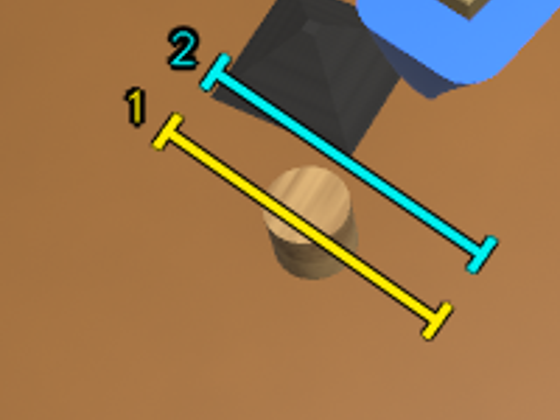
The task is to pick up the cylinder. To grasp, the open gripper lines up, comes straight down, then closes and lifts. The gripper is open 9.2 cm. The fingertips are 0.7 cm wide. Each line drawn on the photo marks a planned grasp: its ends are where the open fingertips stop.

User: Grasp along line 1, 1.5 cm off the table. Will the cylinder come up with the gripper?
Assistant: Yes
